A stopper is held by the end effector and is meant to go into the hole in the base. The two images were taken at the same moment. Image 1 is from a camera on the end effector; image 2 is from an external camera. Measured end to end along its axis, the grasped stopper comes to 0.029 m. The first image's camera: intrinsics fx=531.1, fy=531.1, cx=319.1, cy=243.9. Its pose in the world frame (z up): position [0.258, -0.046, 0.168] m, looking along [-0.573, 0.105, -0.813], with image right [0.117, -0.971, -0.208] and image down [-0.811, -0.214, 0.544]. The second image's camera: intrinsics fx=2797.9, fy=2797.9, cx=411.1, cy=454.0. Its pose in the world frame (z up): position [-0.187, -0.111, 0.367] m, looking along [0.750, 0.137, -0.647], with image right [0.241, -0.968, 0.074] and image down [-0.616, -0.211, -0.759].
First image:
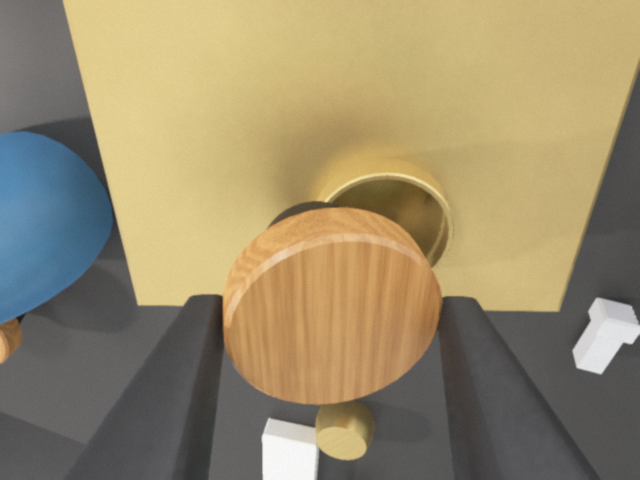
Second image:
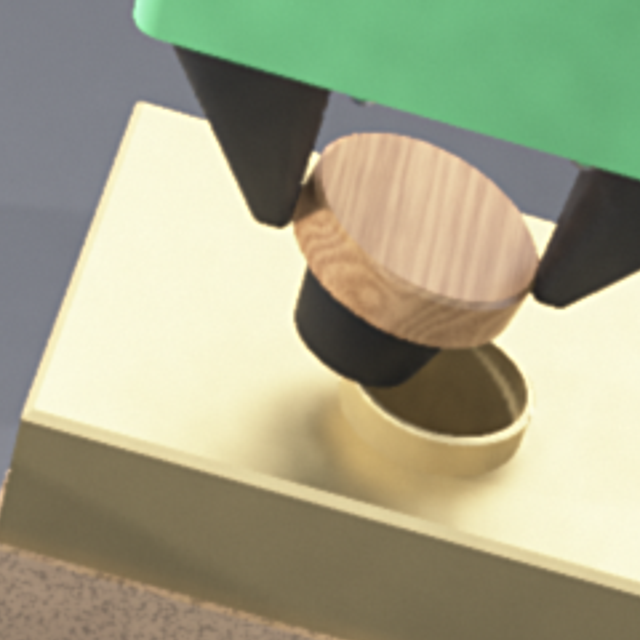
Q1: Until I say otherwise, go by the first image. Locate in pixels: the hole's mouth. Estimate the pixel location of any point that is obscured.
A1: (382, 237)
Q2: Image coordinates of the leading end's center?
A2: (312, 246)
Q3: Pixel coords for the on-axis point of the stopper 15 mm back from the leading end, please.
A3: (323, 284)
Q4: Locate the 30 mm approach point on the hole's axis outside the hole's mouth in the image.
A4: (394, 323)
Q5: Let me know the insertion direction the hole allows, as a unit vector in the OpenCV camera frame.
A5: [0.02, -0.56, 0.83]
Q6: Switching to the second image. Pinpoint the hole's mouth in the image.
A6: (443, 376)
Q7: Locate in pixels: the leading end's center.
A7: (356, 337)
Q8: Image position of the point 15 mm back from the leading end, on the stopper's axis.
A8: (393, 276)
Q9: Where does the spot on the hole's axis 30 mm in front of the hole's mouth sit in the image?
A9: (490, 244)
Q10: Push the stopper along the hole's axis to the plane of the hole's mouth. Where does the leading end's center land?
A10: (351, 351)
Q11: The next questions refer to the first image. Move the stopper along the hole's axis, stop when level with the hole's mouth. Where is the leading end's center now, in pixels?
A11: (312, 238)
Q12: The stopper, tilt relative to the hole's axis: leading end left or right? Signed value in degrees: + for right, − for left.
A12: -11.0
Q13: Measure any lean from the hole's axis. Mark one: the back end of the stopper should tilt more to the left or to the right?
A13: left
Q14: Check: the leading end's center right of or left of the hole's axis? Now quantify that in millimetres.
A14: 16.6 mm left
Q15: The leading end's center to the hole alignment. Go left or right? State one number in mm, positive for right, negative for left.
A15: 16.6
